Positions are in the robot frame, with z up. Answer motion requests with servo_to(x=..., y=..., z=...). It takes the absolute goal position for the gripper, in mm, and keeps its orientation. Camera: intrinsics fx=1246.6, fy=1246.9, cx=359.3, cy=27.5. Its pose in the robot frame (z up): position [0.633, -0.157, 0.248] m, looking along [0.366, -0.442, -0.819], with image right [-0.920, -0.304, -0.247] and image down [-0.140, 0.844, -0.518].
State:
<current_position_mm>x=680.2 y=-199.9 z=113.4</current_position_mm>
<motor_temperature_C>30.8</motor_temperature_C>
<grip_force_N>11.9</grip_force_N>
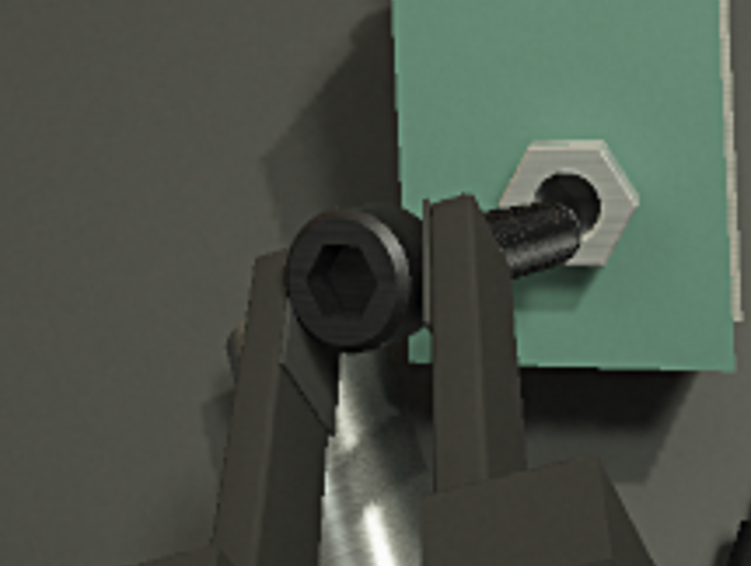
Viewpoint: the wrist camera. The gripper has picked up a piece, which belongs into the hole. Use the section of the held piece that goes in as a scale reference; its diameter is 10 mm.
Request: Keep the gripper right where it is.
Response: servo_to(x=680.2, y=-199.9, z=113.4)

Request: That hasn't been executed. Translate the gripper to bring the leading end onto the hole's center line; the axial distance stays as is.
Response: servo_to(x=679.6, y=-201.8, z=114.5)
